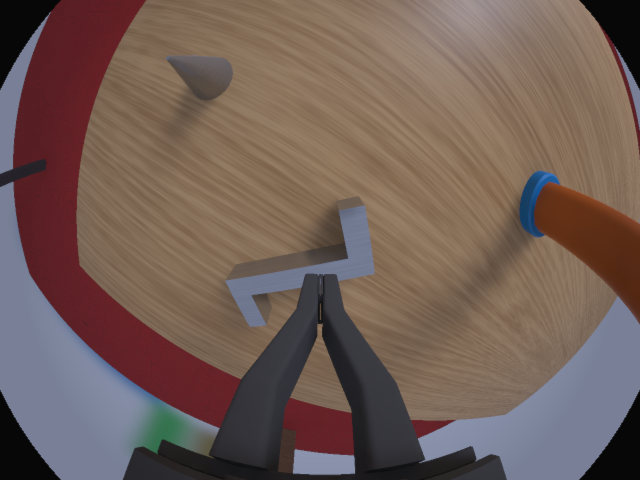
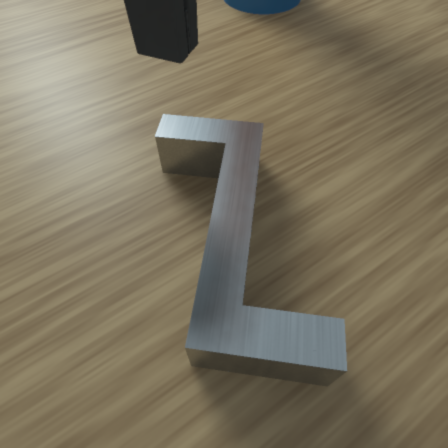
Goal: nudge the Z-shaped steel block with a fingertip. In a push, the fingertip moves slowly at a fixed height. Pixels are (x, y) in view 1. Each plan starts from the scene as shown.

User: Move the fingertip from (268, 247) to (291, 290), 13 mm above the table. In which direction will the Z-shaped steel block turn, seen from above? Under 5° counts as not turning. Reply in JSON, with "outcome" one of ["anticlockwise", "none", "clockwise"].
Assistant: {"outcome": "anticlockwise"}

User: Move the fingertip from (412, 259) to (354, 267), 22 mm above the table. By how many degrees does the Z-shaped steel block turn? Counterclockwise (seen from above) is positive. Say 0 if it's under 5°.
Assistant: 0

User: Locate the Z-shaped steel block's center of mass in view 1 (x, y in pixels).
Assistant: (297, 269)

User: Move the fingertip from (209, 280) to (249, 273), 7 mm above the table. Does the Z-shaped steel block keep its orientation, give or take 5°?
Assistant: Yes.

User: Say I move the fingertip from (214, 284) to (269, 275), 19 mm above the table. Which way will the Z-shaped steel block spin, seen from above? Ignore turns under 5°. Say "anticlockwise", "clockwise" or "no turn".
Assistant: no turn
